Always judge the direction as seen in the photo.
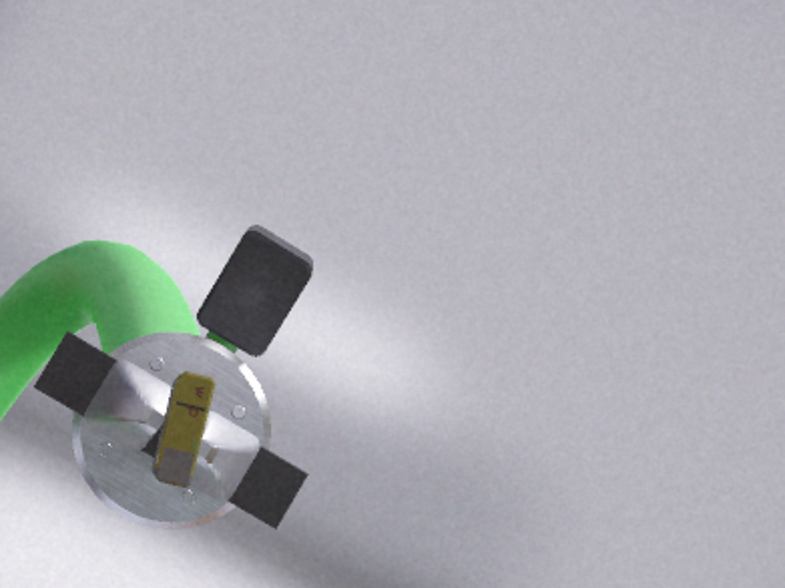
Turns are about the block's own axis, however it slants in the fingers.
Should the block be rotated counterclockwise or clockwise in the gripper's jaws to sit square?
clockwise
